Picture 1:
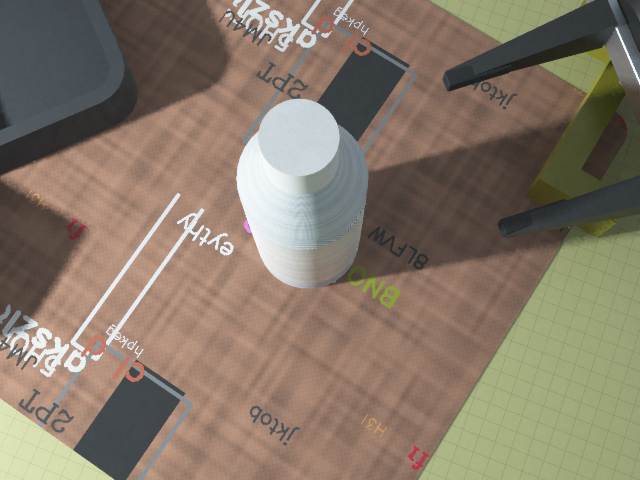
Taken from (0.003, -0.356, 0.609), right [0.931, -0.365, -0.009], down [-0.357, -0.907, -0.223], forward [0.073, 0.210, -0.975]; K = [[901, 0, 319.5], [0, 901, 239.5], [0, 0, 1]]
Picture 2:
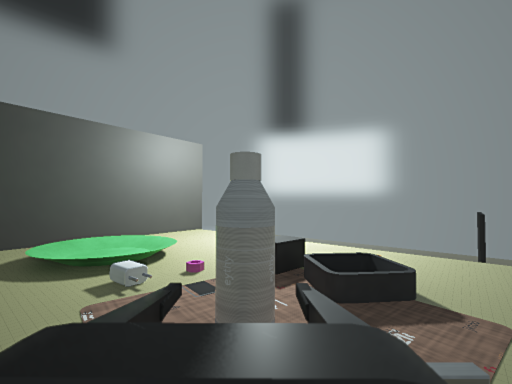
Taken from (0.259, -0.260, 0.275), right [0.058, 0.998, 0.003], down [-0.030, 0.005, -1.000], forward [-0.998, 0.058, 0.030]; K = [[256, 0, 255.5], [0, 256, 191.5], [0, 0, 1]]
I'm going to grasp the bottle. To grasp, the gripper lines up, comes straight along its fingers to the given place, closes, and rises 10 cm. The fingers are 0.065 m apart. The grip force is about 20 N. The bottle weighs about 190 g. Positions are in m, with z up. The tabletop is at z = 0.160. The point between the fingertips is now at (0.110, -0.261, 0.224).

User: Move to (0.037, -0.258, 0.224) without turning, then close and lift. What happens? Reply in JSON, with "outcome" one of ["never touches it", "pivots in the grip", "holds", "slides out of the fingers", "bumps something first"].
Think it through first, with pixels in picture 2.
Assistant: Open fingertips: (206, 259) and (281, 259)
Their height above the table: 0.064 m
Way in: clear.
The fingers overlap it by 0.021 m from their tips.
Width at the pads: 0.049 m
Once gripped, the pads press on it about 15° from head-on.
Weight: about 190 g
Center of mass: (245, 255)
The pads can hold that.
Answer: {"outcome": "holds"}

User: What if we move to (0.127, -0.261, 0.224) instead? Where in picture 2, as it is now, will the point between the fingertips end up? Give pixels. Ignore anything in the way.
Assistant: (238, 301)

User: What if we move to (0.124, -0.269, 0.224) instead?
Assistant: (223, 298)

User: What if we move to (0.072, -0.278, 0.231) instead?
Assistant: (216, 261)

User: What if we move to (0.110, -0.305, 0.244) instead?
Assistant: (162, 255)

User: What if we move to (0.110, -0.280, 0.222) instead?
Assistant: (205, 294)

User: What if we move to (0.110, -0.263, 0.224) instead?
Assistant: (235, 289)

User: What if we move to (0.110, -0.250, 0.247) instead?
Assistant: (258, 247)

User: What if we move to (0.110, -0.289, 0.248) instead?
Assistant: (190, 247)
